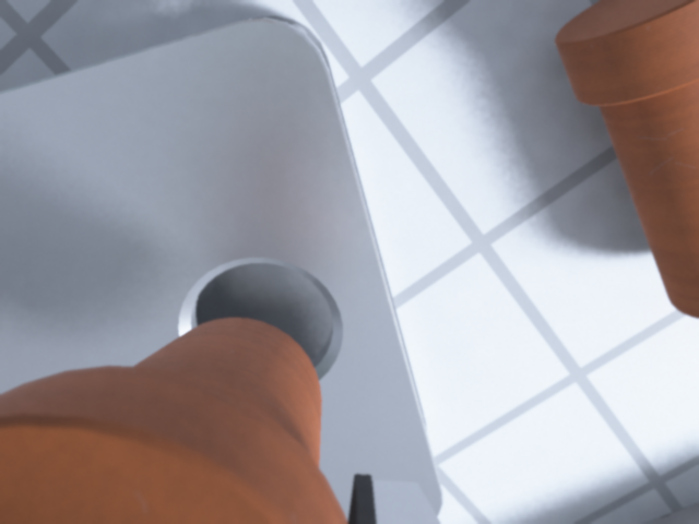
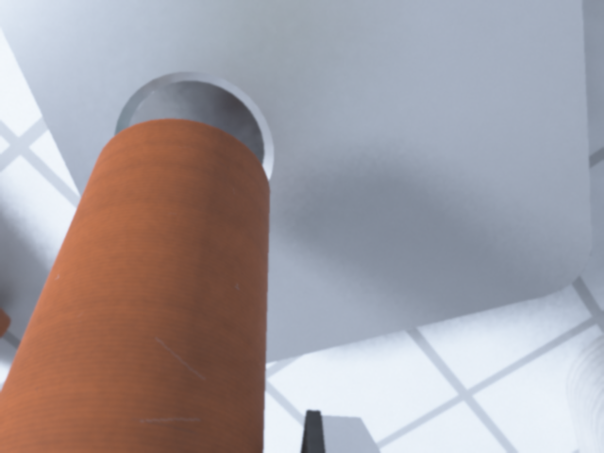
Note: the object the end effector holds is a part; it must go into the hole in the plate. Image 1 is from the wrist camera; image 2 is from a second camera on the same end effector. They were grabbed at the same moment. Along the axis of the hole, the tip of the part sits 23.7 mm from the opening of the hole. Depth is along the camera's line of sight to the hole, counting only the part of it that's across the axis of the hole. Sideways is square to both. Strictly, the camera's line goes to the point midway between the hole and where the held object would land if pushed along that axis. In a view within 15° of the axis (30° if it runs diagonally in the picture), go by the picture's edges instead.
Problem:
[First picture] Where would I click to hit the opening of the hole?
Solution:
(261, 332)

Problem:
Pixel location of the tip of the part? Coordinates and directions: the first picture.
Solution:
(235, 403)

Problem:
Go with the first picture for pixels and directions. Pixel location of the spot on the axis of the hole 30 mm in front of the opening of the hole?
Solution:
(242, 428)

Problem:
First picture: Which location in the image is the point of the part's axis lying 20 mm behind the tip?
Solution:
(212, 444)

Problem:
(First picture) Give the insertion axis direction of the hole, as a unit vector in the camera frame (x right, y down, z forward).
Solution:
[-0.03, -0.40, 0.92]

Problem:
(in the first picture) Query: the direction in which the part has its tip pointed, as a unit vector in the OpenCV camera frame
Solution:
[-0.04, -0.03, 1.00]

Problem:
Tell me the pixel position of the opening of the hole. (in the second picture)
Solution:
(194, 153)

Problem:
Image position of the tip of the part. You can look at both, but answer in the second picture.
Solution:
(184, 191)

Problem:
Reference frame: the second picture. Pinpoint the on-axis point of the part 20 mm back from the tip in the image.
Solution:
(165, 285)

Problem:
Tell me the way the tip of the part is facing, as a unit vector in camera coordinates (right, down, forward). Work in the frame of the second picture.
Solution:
[-0.03, -0.70, 0.71]

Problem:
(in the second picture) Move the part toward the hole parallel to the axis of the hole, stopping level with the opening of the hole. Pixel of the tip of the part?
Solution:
(204, 154)

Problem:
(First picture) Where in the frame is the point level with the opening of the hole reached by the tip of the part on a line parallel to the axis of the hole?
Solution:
(251, 332)

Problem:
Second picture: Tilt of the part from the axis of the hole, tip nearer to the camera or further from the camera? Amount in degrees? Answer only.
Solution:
19 degrees nearer

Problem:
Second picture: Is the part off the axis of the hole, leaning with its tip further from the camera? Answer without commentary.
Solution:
no

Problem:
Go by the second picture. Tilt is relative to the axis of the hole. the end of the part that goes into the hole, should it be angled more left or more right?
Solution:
right

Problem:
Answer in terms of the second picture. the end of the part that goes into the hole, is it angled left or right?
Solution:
left

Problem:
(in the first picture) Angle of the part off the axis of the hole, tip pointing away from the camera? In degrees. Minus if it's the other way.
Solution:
+21

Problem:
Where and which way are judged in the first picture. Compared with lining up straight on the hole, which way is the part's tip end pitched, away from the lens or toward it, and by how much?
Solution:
Away from the lens, 21°

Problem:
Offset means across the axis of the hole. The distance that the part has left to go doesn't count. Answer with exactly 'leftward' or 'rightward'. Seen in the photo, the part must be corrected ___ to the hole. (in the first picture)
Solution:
rightward

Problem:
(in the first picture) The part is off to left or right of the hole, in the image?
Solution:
Left
